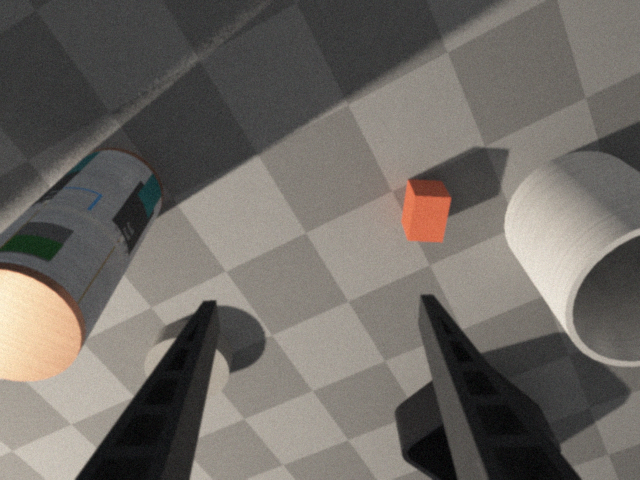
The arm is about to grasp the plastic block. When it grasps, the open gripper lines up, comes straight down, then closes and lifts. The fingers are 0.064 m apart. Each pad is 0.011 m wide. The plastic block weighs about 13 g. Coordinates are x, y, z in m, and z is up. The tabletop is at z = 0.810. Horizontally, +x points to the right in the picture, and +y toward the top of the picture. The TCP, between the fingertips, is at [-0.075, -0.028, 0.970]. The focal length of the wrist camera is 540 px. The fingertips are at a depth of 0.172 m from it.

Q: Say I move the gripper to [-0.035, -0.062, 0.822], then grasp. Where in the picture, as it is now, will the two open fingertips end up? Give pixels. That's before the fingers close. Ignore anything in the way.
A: [328, 211] and [436, 208]

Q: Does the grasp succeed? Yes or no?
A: No

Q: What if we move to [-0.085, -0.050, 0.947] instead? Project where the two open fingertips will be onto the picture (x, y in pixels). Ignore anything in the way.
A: [206, 327] and [376, 322]

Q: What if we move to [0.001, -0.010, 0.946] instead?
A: [447, 229] and [633, 224]
